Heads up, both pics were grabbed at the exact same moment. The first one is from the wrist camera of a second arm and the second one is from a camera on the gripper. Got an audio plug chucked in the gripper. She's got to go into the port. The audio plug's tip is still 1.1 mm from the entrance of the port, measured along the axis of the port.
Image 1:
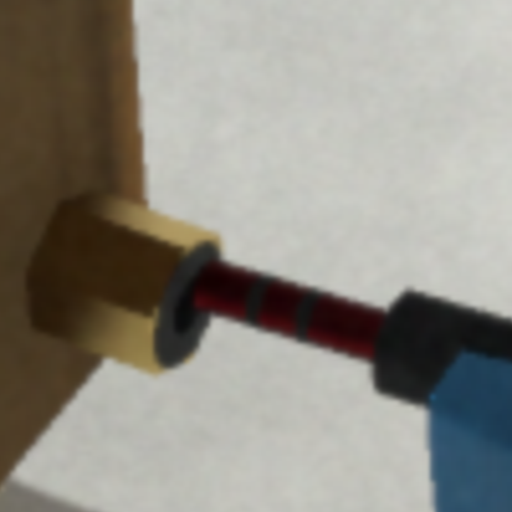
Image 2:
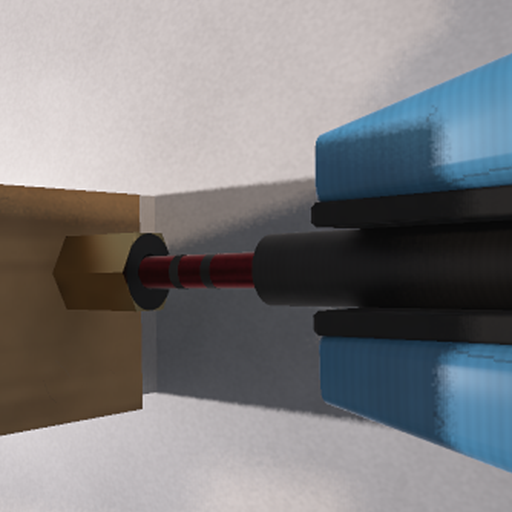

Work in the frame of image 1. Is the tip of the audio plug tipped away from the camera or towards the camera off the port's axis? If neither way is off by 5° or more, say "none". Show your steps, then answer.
Tip at (201, 282)
10 mm back along its center line: (339, 324)
If it were straight, that would be at (339, 333)
The difference has a component of 2.7 px towards the camera
At about 5.57 px/mm, that's 2.7 / 5.57 = 0.5 mm
Its rear end leans asin(0.5 / 10) = 3° that way, so its tip points away from the camera
So: none

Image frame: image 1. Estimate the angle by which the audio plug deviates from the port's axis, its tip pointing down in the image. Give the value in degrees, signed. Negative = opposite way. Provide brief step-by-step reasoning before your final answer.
Tip at (201, 282)
10 mm back along its center line: (339, 324)
If it were straight, that would be at (339, 333)
The difference has a component of 8.5 px up in the image
At about 16.17 px/mm, that's 8.5 / 16.17 = 0.5 mm
Its rear end leans asin(0.5 / 10) = 3° that way, so its tip points down in the image
So: 3

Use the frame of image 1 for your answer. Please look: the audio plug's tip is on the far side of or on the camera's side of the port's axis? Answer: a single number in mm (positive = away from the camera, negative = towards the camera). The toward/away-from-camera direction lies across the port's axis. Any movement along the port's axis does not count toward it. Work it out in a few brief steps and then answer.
Image 1: tip at (201, 282), port at (188, 305)
Image 2: tip at (145, 272), port at (149, 271)
Let g be the gap along the axis, d the offset away from image 1's camera, and s the offset downward in image 1
s ≈ -1.6 mm
In image 1 it looks 0.3 mm out along the axis: 0.92 g + 0.39 d = 0.3
In image 2 it looks 0.1 mm across the axis (down is positive): -0.66 d + 0.75 s = 0.1
Solving: g = 1.2 mm, d = -2.0 mm
So: -2.0

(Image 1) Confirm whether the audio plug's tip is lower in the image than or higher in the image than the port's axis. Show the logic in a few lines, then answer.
Tip at (201, 282), port at (188, 305)
Gap along the axis ≈ 1.1 mm
Pushed straight in, it lands at (186, 277)
Its miss has a component of 25.2 px up in the image
Scale that way ≈ 15.76 px/mm
Offset = 25.2 / 15.76 = 1.6 mm
So: higher
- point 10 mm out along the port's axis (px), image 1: (325, 356)
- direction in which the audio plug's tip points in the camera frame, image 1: [-0.89, -0.22, 0.40]
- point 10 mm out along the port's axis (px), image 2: (238, 270)
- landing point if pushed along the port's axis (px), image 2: (136, 272)
